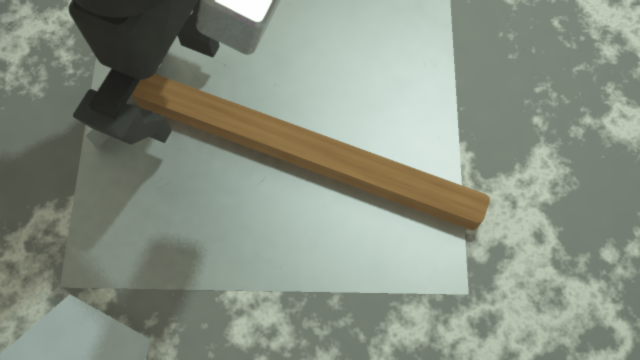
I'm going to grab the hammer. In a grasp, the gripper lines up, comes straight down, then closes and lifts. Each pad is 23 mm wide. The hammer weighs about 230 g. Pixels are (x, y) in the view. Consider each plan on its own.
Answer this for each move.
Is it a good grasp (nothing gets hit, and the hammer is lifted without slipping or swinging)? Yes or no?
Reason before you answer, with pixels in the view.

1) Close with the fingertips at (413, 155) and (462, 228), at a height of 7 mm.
Way in: a finger hits the hammer at (471, 220).
Answer: No

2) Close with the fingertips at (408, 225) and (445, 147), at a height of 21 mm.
Way in: clear.
Between the pads: nothing. They close 6 mm short of it.
Answer: No

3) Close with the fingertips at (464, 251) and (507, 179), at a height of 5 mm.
Way in: clear.
The fingers overlap it by 10 mm from their tips.
Width at the pads: 18 mm
Once gripped, the pads press on it about 5° from head-on.
Weight: about 230 g
Center of mass: (155, 88), 208 mm horizontally from the middle of where it's gripped
That's more twist than the pads can resist.
Answer: No
